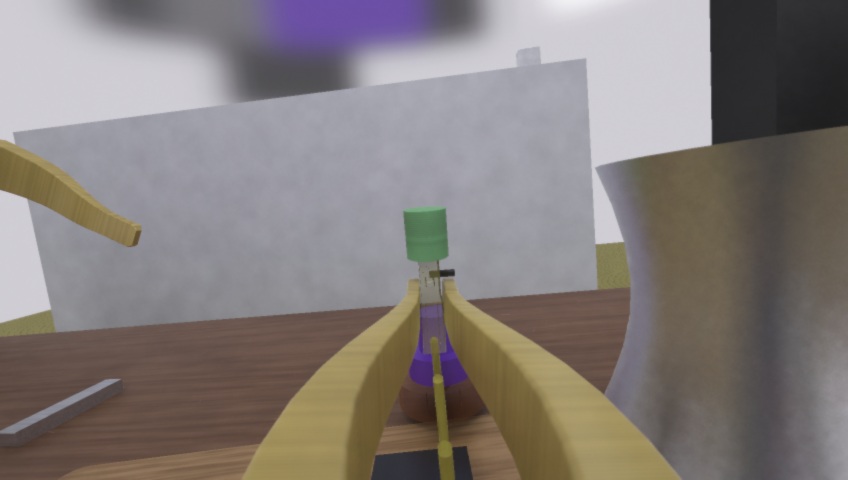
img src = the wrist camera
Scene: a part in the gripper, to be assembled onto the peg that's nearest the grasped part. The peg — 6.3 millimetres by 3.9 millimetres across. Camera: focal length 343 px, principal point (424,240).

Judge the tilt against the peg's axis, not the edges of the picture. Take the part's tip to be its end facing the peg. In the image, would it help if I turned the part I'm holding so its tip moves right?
Yes
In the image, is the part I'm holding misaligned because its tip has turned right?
No
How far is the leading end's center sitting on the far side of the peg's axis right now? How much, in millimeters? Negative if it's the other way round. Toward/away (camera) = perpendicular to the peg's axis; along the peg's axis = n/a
-7
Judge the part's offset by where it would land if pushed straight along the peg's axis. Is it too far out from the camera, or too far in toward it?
Too far in toward the camera, 7 mm.
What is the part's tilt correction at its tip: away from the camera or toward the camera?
The tip needs 5° toward the camera.
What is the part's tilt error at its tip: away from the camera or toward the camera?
The tip is off by 5° away from the camera.
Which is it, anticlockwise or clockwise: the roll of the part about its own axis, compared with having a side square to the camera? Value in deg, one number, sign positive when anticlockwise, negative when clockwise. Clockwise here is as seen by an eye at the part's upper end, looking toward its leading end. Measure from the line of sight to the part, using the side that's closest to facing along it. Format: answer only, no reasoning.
1
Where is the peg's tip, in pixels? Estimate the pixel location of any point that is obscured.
(437,376)
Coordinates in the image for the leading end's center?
(434,346)
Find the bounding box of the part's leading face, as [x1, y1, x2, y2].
[423, 339, 446, 355]
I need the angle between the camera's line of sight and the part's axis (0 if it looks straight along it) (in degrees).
62 degrees
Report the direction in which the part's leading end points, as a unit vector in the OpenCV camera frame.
[0.07, 0.98, 0.18]
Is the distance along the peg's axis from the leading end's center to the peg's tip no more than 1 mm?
no
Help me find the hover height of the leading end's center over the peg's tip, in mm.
15 mm
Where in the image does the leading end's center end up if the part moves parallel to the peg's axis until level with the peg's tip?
(438,387)
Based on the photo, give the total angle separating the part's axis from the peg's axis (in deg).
5 degrees
